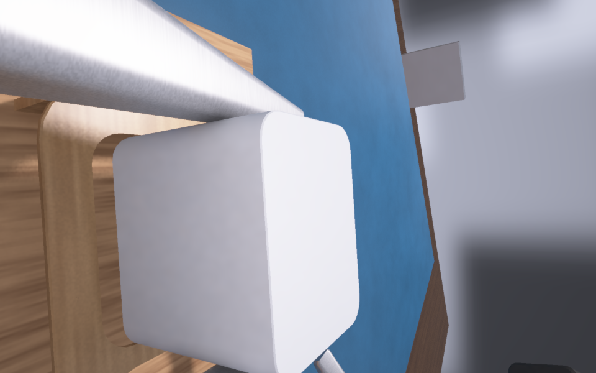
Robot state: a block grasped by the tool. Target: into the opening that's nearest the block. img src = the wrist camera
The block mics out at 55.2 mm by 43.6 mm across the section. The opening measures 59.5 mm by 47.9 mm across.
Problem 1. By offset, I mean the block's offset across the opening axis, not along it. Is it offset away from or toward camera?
Toward

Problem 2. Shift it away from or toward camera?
Away
